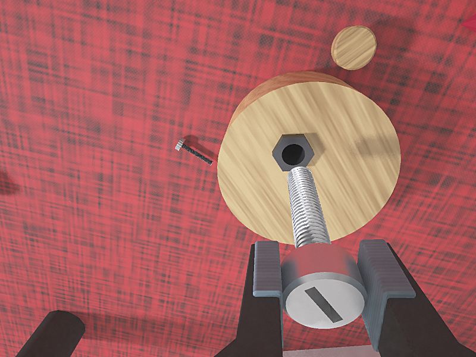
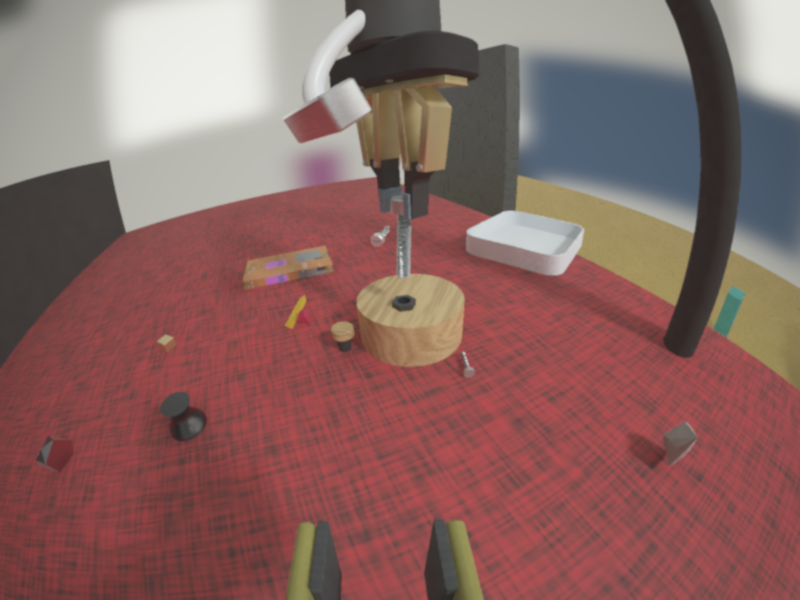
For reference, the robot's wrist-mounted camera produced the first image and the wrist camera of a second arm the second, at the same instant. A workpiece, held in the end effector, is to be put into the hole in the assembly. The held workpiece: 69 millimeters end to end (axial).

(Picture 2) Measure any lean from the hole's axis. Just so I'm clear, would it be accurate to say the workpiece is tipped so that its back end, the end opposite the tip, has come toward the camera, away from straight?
No
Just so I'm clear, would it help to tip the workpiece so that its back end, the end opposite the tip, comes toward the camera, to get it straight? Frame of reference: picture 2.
Yes
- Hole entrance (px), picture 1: (293, 154)
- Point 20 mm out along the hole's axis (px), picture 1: (296, 170)
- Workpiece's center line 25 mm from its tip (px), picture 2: (403, 248)
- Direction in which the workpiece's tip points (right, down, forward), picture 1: [0.09, -0.50, 0.86]
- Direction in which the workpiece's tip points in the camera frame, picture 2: [-0.01, 0.88, 0.47]
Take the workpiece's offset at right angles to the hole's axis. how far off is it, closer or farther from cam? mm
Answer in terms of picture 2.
farther, 1.4 mm
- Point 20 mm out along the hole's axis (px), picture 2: (403, 280)
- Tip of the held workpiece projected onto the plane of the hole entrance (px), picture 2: (404, 299)
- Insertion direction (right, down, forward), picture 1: [0.08, -0.45, 0.89]
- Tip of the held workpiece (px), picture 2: (403, 275)
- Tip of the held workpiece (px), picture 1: (299, 176)
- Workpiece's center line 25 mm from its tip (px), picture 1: (305, 208)
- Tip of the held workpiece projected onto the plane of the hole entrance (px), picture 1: (294, 156)
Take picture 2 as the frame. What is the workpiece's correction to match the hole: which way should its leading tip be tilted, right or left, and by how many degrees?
Right, 3.0 degrees
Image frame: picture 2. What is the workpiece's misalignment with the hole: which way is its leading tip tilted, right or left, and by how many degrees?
Left, 3.0 degrees
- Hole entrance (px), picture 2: (403, 300)
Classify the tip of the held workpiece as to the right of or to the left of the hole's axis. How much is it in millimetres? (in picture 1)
Right, 0.6 mm
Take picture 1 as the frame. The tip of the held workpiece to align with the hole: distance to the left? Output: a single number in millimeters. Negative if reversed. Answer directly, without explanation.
0.6
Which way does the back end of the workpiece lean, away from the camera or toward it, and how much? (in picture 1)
Away from the camera, 3.2 degrees.
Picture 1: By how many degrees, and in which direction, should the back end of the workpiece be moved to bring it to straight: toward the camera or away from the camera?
3.2°, toward the camera
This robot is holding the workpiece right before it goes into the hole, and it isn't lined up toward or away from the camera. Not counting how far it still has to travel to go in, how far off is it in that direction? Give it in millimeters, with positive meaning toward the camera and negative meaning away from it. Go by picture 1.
-1.4 mm
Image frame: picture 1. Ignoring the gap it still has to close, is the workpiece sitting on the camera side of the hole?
No
